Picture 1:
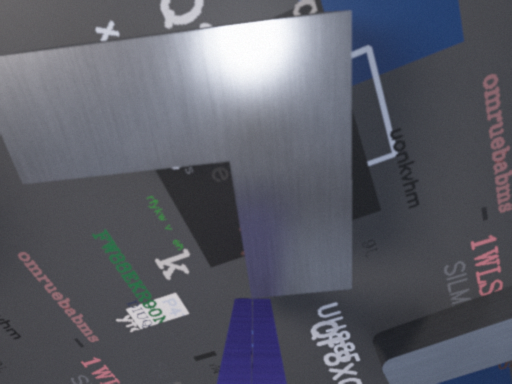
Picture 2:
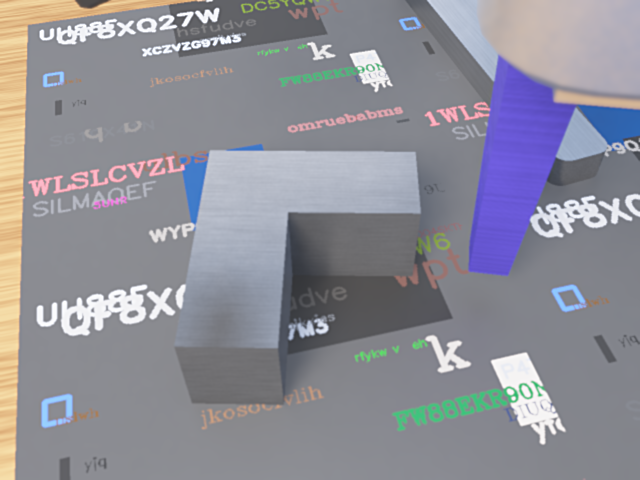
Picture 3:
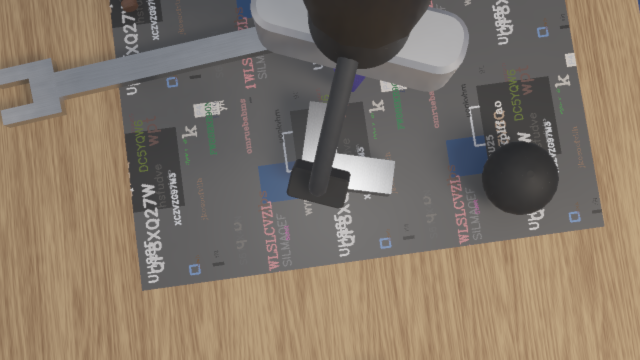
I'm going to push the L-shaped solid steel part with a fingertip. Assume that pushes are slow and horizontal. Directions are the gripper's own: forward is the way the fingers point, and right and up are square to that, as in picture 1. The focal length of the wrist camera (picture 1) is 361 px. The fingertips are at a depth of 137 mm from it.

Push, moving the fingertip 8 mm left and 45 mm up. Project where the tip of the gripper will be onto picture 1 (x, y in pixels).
(229, 204)

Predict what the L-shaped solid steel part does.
It slides along with almost no turn.
